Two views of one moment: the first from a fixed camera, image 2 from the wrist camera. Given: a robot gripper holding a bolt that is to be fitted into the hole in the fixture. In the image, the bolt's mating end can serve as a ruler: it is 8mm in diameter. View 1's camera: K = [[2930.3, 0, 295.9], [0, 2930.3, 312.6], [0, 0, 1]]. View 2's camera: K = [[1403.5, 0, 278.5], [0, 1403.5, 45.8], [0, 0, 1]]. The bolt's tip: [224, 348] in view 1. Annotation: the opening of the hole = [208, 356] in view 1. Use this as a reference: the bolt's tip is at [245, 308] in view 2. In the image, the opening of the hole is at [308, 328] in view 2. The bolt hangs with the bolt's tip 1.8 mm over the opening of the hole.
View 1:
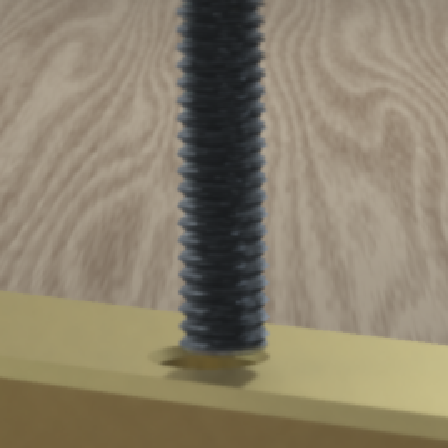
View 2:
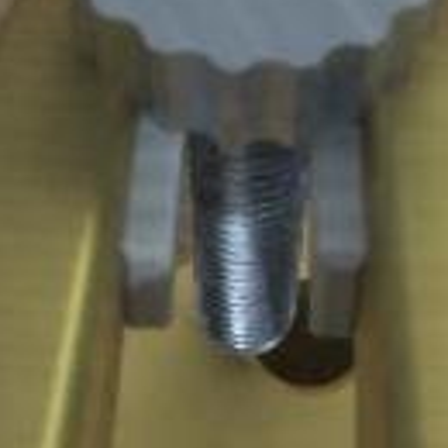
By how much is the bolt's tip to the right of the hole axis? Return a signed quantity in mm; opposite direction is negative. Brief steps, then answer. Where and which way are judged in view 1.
Tip at [224, 348], hole at [208, 356]
Gap along the axis ≈ 1.8 mm
Pushed straight in, it lands at [224, 368]
Its miss has a component of 15.8 px to the right
Scale that way ≈ 11.39 px/mm
Offset = 15.8 / 11.39 = 1.4 mm
Answer: 1.4
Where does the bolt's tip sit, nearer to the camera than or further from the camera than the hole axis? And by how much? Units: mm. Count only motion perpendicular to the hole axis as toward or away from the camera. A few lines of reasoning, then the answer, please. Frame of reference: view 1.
View 1: tip at [224, 348], hole at [208, 356]
View 2: tip at [245, 308], hole at [308, 328]
Let g be the gap along the axis, d the offset away from view 1's camera, and s the offset to the right in view 1
s ≈ 1.4 mm
In view 1 it looks 0.7 mm out along the axis: 0.98 g + 0.21 d = 0.7
In view 2 it looks -5.1 mm across the axis (right is positive): 0.96 d - 0.28 s = -5.1
Solving: g = 1.8 mm, d = -4.9 mm
Answer: nearer, 4.9 mm
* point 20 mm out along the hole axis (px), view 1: [207, 132]
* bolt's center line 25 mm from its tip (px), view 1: [220, 61]
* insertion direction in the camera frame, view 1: [0.00, 0.98, 0.19]
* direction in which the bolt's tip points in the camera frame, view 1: [0.01, 0.98, 0.21]
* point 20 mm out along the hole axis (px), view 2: [325, 226]
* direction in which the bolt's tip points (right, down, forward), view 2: [-0.03, 0.52, 0.85]
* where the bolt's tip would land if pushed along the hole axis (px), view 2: [244, 316]
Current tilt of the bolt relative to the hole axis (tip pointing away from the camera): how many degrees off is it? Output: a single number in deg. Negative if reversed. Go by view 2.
-1
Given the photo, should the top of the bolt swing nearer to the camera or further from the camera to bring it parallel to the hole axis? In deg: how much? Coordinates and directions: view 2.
nearer, 1°
